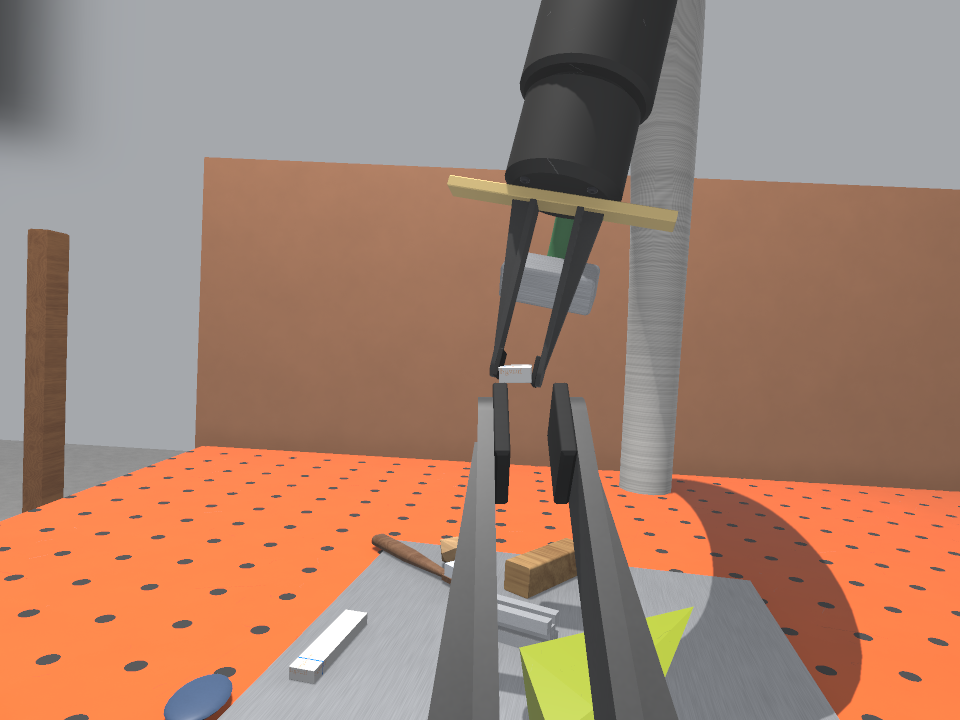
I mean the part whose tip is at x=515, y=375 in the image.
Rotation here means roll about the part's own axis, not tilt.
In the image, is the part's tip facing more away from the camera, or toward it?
Toward
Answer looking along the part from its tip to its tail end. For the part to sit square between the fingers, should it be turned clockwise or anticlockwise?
Clockwise
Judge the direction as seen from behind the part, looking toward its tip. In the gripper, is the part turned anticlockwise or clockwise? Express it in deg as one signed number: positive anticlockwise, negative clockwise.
-13
